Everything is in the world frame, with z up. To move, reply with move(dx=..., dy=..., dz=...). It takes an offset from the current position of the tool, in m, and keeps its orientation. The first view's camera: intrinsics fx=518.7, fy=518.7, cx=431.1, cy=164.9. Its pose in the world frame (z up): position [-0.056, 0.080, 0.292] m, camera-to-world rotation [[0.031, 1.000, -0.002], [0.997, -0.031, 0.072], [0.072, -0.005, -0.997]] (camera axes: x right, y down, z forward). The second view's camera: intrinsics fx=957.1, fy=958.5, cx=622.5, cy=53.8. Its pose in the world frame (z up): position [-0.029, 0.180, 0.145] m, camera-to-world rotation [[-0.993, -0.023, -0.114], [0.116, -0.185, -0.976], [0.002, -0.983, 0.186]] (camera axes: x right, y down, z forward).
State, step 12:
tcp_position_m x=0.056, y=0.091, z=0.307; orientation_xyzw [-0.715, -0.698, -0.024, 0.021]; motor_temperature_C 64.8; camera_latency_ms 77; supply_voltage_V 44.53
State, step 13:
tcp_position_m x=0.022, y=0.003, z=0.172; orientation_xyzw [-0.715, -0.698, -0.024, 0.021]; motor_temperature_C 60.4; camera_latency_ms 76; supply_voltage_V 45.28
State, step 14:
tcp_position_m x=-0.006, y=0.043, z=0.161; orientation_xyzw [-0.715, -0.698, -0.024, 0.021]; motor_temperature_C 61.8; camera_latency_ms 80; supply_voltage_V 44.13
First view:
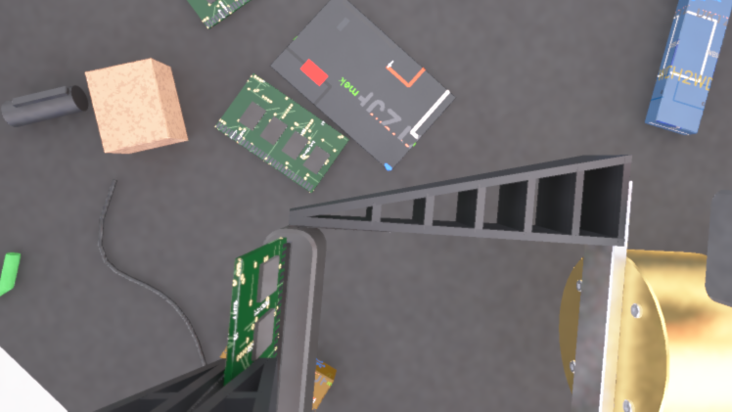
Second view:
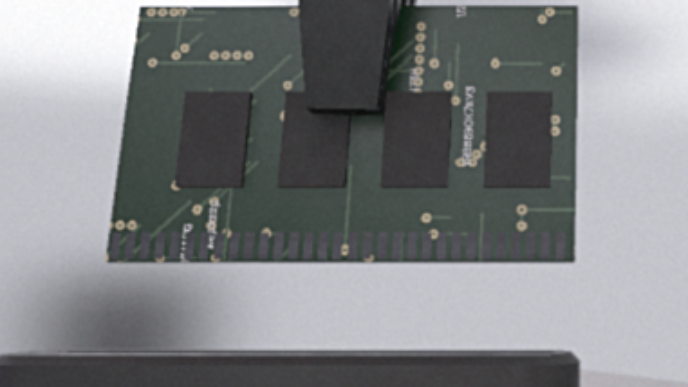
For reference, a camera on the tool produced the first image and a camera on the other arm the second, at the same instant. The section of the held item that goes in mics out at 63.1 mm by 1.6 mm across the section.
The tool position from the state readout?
x=-0.006, y=0.043, z=0.161

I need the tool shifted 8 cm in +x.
move(dx=0.080, dy=0.000, dz=0.000)

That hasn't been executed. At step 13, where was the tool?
x=0.022, y=0.003, z=0.172
